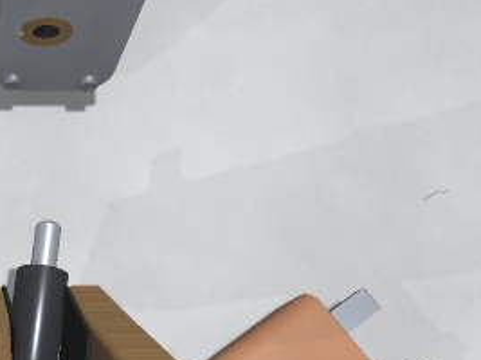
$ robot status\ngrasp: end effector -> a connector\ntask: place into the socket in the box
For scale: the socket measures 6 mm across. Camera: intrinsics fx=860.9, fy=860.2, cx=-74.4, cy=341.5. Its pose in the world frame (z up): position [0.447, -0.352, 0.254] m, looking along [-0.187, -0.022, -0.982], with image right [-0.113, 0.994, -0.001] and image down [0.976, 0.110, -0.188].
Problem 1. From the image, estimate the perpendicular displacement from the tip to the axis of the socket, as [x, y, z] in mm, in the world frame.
[0.0, -0.2, 1.1]
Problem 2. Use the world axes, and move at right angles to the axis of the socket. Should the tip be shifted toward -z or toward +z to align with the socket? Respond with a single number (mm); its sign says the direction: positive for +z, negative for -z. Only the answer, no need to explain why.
1
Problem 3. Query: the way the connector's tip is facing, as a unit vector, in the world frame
[-1.00, 0.04, -0.01]
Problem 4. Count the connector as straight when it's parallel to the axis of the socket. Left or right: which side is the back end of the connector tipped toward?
Left
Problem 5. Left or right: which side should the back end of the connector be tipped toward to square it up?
Right
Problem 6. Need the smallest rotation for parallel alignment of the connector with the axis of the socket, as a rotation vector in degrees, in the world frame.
[0, 1, 8]
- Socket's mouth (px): (46, 32)
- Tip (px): (48, 223)
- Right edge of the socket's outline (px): (59, 31)
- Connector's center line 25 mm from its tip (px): (34, 336)
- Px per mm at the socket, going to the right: 4.5
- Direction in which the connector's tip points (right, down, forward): [0.15, -0.97, 0.19]
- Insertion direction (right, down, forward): [0.01, -0.98, 0.19]
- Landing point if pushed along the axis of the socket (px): (46, 34)
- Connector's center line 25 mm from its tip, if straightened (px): (50, 338)
